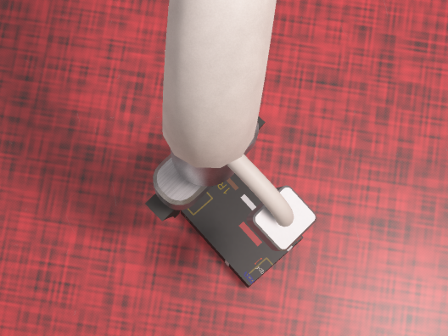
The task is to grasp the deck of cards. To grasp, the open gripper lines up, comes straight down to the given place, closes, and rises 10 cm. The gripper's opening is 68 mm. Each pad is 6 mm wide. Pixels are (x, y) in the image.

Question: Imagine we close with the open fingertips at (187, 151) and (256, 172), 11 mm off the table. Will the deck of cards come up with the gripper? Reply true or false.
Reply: false
